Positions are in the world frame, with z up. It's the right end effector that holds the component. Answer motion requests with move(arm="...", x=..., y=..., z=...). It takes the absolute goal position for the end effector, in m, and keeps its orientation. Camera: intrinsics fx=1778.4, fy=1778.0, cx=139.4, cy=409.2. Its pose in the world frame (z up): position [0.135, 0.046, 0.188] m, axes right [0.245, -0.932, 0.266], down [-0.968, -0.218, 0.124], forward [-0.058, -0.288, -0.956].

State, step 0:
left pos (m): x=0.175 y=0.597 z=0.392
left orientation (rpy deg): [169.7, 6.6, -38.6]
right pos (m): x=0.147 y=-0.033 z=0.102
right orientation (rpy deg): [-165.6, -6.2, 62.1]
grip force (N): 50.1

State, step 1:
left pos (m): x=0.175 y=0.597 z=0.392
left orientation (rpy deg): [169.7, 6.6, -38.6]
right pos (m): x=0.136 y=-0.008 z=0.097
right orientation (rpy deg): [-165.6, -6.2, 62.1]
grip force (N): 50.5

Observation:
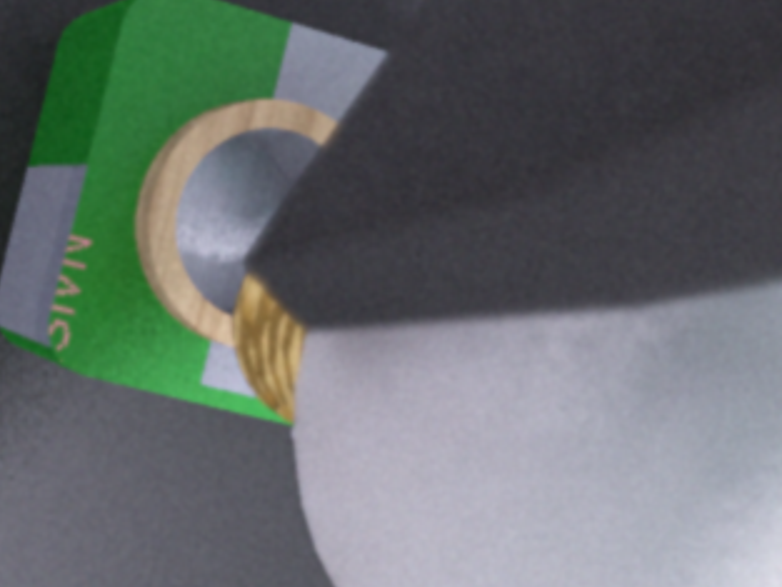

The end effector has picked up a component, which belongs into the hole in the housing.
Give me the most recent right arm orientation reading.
[-165.6, -6.2, 62.1]
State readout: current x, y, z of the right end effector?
x=0.136 y=-0.008 z=0.097
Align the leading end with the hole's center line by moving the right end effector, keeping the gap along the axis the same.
move(arm="right", x=0.144, y=-0.012, z=0.097)
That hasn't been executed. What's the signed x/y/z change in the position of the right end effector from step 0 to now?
x=-0.011 y=0.025 z=-0.005
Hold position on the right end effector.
move(arm="right", x=0.136, y=-0.008, z=0.097)
